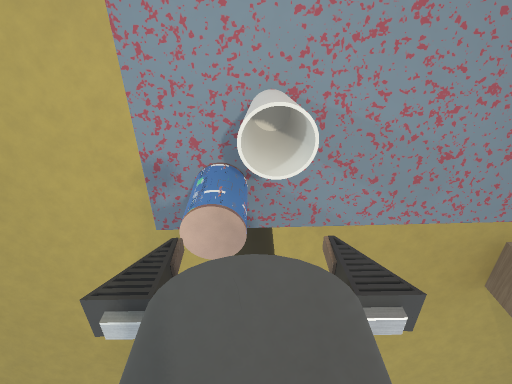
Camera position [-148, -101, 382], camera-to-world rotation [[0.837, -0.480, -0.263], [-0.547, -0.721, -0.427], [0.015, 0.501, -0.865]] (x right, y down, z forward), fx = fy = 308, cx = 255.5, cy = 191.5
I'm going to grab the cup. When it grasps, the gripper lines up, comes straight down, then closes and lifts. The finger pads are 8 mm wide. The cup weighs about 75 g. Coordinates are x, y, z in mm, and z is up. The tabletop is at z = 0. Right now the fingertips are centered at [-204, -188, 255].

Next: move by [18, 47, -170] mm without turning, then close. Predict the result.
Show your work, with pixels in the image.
Open fingertips: [200, 83] and [279, 82]
Their height above the table: 86 mm
Way in: clear.
Between the pads: nothing. They close 8 mm to the side of it.
Answer: The fingers miss it, and close on air.
